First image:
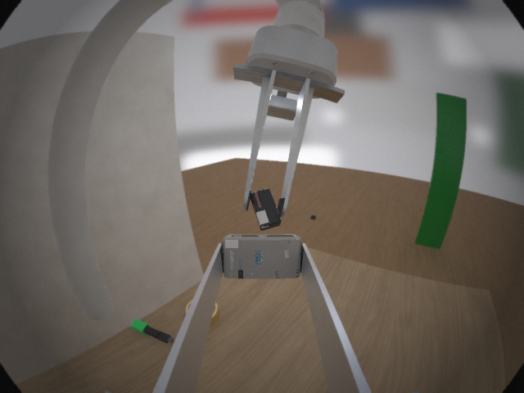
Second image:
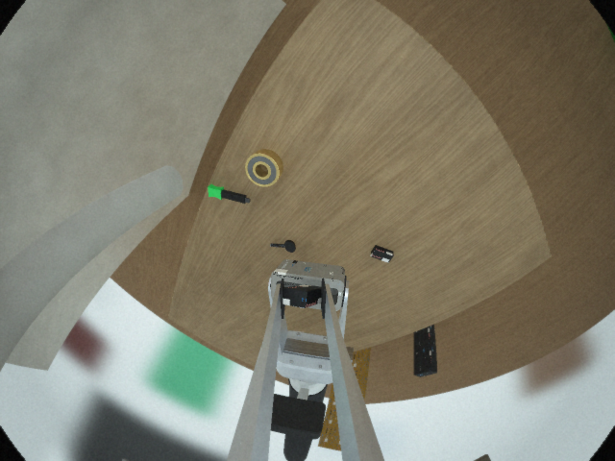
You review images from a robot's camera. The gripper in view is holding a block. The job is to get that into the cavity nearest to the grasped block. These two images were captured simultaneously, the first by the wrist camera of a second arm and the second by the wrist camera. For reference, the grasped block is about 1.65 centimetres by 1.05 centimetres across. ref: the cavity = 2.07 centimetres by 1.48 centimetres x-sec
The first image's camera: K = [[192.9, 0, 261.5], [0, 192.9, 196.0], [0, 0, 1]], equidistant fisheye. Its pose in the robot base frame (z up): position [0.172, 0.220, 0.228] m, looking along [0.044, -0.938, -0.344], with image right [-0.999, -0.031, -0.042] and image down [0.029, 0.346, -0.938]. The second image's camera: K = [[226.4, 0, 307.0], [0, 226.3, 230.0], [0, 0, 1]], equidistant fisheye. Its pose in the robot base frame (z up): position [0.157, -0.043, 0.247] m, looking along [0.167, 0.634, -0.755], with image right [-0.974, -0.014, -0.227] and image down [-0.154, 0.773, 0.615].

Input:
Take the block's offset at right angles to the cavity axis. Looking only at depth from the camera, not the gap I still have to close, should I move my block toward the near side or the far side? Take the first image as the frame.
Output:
Toward the near side.
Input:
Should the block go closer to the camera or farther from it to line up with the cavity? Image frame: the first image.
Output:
Closer
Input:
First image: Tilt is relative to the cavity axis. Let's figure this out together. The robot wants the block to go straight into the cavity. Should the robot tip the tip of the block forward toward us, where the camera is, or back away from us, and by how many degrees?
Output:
Back away from us, 19 degrees.
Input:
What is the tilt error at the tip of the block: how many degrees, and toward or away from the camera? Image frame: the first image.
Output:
19° toward the camera
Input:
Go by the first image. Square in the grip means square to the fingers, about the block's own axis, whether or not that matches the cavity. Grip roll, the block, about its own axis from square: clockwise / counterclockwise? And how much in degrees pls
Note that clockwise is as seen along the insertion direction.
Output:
6° clockwise
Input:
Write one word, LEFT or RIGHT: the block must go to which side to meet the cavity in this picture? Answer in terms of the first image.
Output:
RIGHT
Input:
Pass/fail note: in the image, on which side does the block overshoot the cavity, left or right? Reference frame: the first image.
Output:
Left
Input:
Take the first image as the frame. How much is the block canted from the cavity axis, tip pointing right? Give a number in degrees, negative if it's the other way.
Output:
+19
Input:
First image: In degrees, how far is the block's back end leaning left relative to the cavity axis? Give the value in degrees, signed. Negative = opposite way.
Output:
+19
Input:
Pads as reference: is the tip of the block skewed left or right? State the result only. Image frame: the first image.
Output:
right
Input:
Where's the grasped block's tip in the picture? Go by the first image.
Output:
(271, 226)
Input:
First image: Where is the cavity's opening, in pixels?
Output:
(280, 236)
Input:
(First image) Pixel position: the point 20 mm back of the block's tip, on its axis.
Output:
(263, 203)
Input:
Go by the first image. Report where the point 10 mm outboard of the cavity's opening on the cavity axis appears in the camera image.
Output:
(280, 222)
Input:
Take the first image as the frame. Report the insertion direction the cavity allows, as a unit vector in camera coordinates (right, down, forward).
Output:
[0.00, 0.99, -0.10]
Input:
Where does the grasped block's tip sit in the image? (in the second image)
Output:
(314, 293)
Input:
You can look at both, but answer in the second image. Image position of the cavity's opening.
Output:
(323, 295)
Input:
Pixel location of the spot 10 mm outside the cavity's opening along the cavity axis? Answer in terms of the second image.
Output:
(322, 302)
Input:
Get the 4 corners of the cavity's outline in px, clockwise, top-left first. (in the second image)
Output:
(310, 285), (338, 288), (336, 305), (309, 302)
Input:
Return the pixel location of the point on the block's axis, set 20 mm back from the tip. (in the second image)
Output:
(301, 296)
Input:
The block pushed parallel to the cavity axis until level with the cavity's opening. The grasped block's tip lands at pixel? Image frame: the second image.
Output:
(315, 288)
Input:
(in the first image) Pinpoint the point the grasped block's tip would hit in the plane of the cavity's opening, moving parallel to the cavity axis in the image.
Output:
(271, 235)
